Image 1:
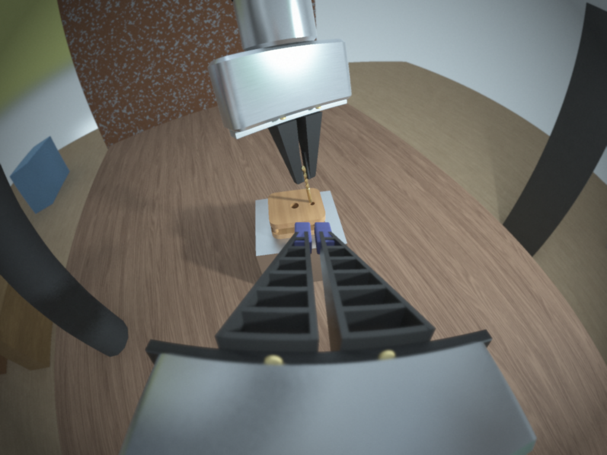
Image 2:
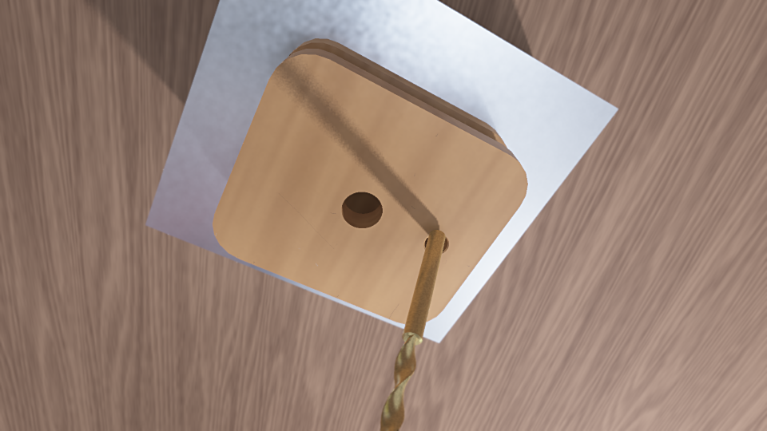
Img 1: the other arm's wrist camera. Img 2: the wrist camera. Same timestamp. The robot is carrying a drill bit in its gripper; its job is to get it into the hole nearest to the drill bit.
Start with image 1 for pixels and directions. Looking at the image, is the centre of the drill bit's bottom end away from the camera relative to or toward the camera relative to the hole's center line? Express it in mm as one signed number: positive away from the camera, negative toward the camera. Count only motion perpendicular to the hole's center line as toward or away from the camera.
2.5
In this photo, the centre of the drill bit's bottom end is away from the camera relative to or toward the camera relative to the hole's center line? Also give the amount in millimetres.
away, 2.5 mm
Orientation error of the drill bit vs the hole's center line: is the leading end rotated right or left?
right
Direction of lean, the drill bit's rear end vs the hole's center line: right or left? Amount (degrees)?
left, 4.9 degrees
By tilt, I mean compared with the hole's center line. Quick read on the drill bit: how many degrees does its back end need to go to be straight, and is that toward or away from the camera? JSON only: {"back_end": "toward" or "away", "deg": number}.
{"back_end": "away", "deg": 19.6}
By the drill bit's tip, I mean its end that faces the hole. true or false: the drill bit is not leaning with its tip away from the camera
false
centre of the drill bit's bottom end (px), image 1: (310, 201)
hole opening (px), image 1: (312, 203)
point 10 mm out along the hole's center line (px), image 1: (311, 196)
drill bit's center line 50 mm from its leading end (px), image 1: (305, 176)
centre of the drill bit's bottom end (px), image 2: (437, 234)
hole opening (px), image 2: (436, 244)
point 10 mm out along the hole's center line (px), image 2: (441, 268)
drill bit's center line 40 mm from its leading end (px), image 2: (398, 392)
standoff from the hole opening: 0.7 mm
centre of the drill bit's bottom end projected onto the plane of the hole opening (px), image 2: (437, 233)
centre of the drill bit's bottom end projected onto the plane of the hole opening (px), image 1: (310, 201)
